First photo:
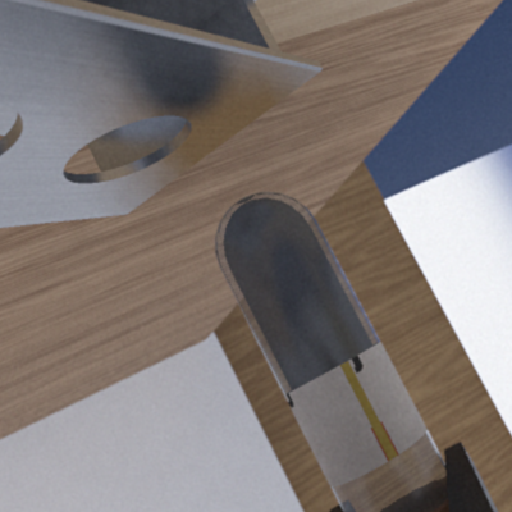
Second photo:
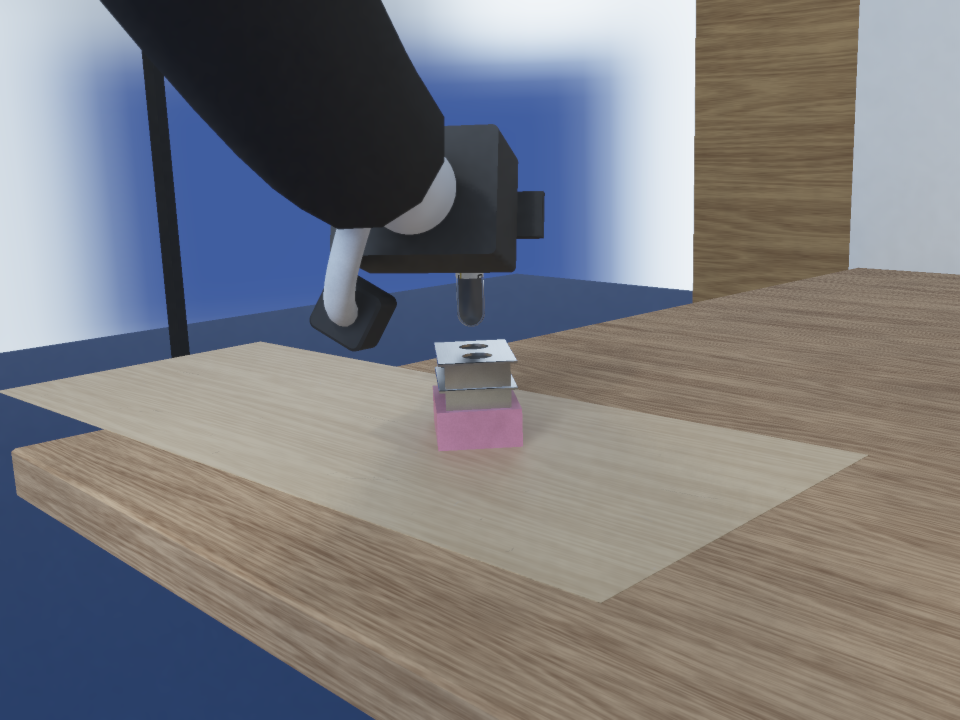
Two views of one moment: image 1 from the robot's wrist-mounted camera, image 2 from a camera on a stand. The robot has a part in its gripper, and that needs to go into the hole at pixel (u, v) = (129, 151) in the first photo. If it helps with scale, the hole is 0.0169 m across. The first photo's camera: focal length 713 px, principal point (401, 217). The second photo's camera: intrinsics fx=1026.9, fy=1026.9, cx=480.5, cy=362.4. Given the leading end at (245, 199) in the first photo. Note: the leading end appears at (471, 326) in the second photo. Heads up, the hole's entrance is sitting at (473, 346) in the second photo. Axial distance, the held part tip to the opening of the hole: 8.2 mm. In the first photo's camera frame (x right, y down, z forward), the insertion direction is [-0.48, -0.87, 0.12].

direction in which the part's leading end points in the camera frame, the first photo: [-0.48, -0.87, 0.12]
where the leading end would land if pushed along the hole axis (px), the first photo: (221, 153)
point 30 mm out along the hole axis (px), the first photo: (234, 358)
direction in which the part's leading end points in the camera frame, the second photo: [0.03, 0.98, 0.21]
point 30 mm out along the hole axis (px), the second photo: (471, 294)

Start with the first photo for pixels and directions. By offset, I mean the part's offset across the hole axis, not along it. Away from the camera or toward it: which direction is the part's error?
Away from the camera.

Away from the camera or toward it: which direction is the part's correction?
Toward the camera.
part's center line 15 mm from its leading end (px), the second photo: (470, 300)
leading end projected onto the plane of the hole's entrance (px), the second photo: (471, 339)
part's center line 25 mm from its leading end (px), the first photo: (320, 343)

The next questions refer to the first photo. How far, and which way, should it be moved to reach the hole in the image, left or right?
11 mm left
